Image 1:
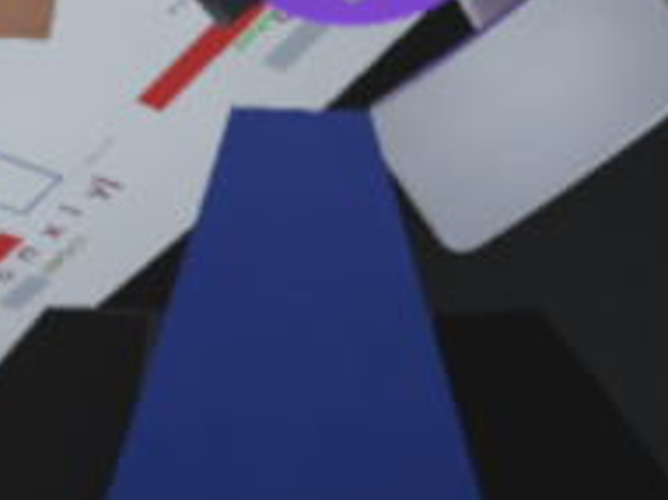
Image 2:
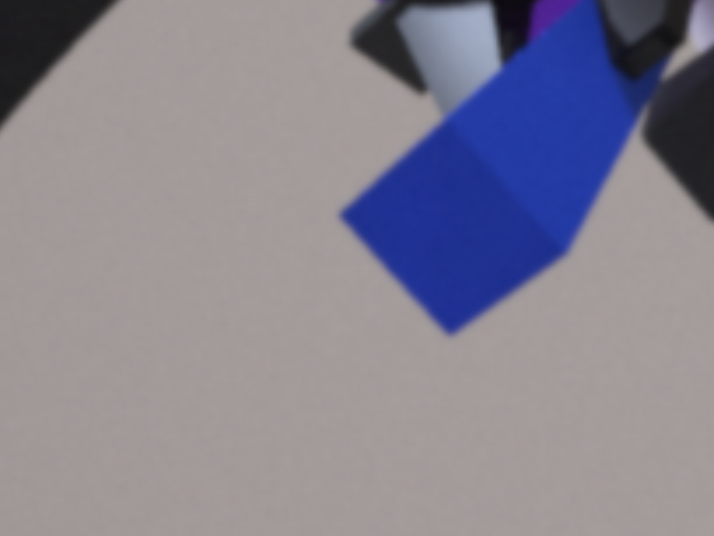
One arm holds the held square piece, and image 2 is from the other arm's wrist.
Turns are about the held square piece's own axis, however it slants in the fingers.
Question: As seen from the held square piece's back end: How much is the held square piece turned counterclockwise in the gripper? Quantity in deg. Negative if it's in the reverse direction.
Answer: -2.3

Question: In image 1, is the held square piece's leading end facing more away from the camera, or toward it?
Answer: Away

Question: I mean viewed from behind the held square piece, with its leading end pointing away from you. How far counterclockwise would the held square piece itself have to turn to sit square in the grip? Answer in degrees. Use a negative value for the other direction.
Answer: 2.3
